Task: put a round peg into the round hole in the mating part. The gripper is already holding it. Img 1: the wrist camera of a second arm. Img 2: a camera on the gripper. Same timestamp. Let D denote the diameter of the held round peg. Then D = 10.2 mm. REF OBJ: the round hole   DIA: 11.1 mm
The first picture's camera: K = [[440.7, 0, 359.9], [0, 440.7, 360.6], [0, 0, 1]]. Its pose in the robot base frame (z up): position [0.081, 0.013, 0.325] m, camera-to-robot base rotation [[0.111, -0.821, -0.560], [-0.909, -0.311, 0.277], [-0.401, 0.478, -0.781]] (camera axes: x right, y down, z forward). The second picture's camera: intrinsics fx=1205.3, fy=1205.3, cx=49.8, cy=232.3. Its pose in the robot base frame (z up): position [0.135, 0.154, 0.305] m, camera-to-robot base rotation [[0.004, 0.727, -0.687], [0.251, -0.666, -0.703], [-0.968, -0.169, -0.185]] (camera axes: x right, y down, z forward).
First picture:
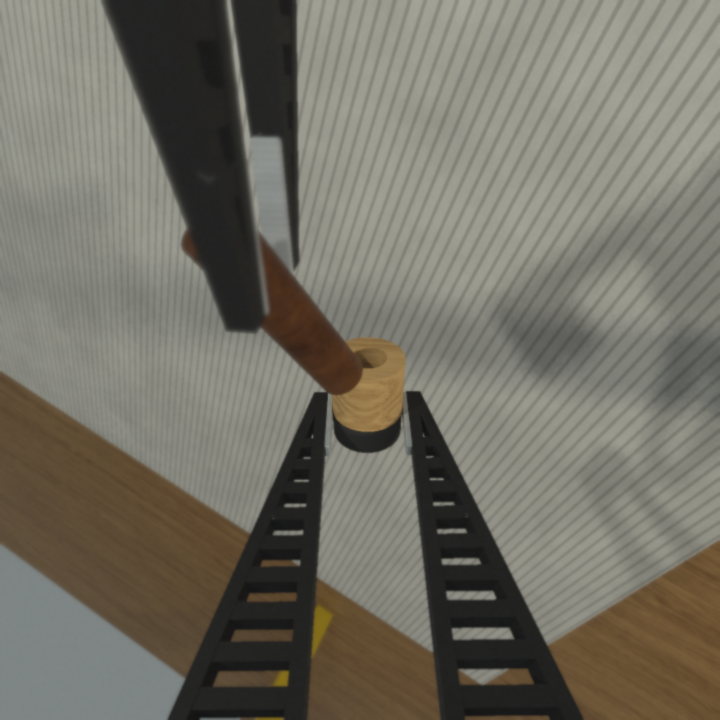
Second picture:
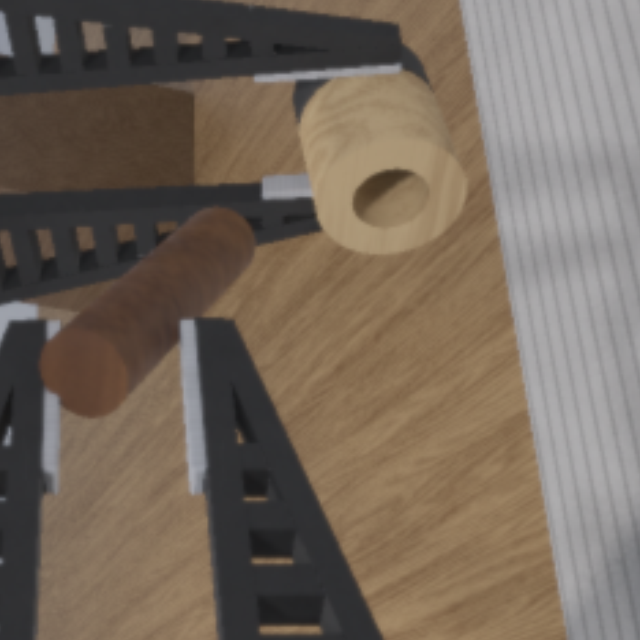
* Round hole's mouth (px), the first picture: [367, 357]
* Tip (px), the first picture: [341, 374]
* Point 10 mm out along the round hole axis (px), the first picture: [368, 327]
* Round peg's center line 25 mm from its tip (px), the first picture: [282, 308]
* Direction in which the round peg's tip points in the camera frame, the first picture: [0.38, 0.49, 0.78]
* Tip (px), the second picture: [219, 242]
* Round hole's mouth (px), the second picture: [390, 198]
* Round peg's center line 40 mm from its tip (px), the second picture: [101, 356]
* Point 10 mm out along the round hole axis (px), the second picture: [404, 243]
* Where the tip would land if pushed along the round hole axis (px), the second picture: [212, 184]
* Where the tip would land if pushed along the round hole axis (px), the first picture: [342, 417]
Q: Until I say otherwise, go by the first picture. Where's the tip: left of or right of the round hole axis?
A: Left
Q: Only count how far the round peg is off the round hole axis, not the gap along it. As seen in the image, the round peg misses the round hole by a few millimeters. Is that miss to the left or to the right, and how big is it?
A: To the left, 6.6 mm
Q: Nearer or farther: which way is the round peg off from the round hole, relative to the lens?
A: Nearer
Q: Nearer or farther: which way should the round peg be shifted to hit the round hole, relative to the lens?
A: Farther
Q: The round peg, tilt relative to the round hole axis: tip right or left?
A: Right
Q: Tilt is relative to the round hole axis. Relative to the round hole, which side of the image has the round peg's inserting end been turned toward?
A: Right
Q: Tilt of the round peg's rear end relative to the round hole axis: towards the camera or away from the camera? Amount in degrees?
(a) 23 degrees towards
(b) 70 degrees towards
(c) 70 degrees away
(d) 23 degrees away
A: a
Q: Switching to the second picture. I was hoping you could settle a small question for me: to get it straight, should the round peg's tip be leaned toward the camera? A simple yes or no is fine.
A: Yes
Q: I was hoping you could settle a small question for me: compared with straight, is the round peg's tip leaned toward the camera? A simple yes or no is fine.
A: No
